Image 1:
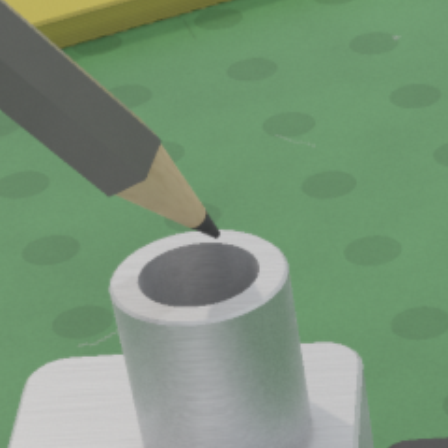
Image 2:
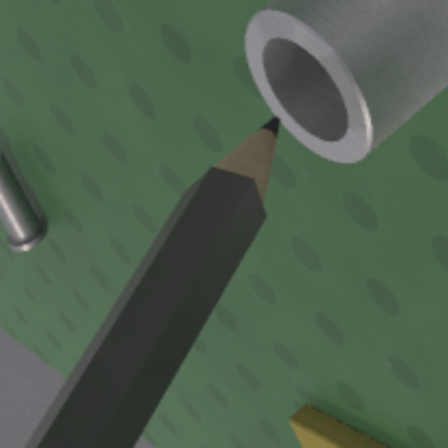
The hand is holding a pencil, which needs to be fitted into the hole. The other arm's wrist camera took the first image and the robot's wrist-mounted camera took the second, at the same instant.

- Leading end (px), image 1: (217, 235)
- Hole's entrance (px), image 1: (198, 274)
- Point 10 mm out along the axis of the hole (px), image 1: (185, 203)
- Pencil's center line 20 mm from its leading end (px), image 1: (116, 150)
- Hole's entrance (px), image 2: (304, 90)
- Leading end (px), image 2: (276, 120)
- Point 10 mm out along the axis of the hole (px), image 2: (241, 145)
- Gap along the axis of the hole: 2.5 mm
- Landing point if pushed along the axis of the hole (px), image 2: (291, 106)
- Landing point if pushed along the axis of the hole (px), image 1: (220, 252)
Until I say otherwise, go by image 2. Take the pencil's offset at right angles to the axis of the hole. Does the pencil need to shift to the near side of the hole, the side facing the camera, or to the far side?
near
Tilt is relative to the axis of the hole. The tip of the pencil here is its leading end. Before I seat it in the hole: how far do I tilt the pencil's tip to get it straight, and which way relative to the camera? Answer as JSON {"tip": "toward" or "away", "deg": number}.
{"tip": "toward", "deg": 33}
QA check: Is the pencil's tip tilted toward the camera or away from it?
The tip is tilted 33° away from the camera.
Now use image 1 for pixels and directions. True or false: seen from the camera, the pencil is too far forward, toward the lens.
False
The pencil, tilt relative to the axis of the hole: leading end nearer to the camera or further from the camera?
Further
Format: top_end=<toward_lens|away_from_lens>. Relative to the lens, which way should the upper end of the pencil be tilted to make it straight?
top_end=away_from_lens
